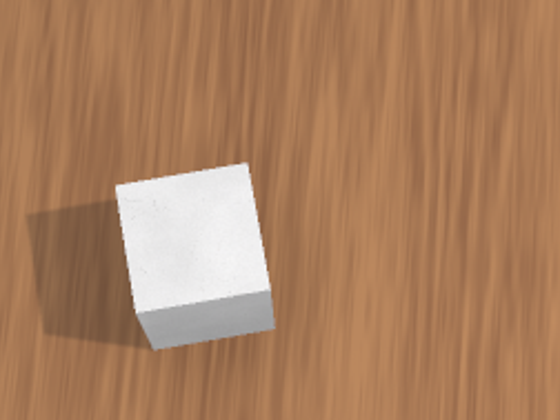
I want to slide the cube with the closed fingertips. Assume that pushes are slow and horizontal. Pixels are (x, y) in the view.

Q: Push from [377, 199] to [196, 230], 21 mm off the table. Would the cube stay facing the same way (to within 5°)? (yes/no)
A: no
